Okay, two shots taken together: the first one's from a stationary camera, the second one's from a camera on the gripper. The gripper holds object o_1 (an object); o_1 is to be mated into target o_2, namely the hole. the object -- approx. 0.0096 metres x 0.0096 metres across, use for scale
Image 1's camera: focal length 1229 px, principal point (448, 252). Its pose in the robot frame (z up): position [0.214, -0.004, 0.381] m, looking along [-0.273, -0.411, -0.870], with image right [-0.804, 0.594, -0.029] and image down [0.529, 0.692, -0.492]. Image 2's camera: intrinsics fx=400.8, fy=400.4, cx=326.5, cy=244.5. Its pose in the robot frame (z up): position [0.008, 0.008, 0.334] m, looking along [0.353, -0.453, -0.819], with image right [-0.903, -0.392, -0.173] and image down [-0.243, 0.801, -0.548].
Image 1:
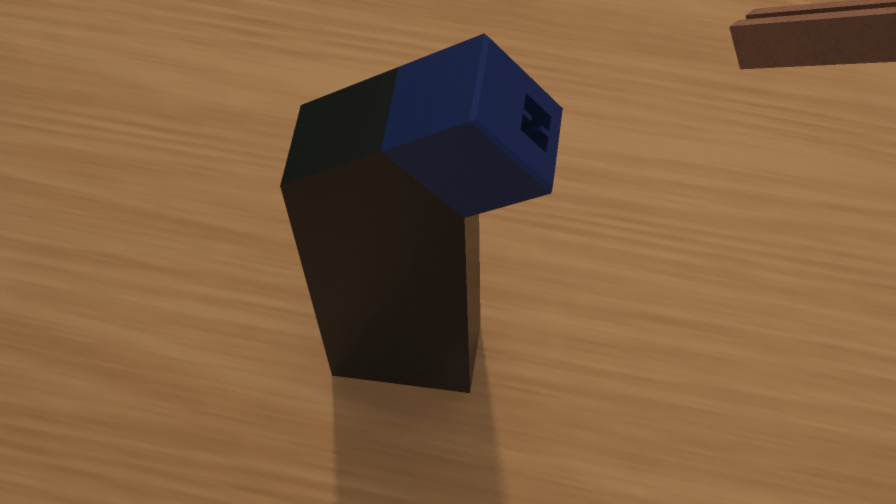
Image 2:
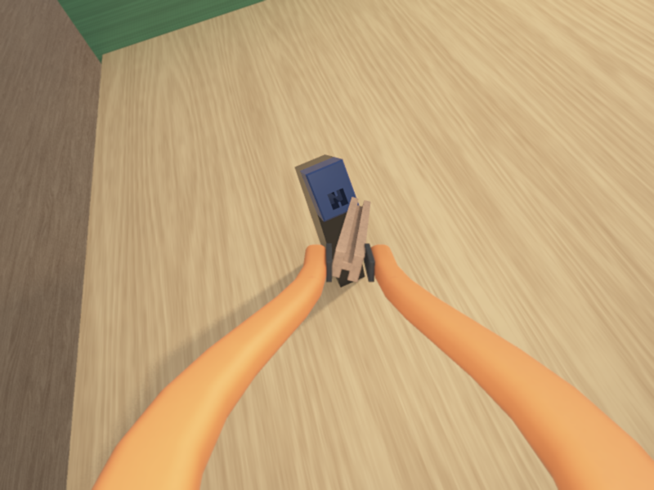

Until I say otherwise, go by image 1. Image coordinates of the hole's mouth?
(536, 123)

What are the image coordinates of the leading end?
(746, 39)

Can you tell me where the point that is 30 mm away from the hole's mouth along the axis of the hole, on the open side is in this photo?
(644, 87)

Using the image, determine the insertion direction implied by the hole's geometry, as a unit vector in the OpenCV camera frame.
[-0.77, 0.20, 0.60]

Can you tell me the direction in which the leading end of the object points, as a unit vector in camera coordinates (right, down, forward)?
[-0.66, -0.07, 0.74]

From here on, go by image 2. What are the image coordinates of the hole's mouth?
(338, 199)

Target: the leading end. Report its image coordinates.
(359, 208)

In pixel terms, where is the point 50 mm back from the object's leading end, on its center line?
(351, 242)

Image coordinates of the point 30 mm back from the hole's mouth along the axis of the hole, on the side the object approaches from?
(349, 207)

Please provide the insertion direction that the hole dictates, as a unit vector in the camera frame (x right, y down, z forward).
[-0.19, -0.26, 0.95]

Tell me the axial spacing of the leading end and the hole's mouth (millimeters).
57 mm

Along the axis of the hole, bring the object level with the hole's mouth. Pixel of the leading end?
(335, 192)

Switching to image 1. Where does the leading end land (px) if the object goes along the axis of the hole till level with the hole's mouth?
(525, 112)

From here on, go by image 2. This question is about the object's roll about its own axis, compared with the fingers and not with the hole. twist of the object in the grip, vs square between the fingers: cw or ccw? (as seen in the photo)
cw

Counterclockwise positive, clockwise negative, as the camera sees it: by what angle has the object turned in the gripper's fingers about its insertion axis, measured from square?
-12°

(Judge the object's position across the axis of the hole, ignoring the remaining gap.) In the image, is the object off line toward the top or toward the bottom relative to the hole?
Toward the top

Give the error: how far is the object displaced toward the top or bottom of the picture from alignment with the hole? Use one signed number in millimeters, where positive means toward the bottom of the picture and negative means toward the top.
-4 mm

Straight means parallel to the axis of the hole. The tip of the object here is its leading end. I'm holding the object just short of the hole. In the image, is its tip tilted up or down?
Up

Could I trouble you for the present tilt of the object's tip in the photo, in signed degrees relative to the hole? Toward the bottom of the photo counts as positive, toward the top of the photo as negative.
-5°

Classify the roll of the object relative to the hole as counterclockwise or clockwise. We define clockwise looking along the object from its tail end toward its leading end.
clockwise

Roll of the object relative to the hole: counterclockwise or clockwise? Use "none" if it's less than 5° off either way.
clockwise

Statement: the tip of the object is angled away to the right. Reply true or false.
true

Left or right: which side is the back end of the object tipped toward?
Left

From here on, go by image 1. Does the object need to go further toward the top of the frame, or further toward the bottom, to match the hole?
Further toward the bottom

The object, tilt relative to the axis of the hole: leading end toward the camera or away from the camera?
away

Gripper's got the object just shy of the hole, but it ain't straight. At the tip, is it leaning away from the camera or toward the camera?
Away
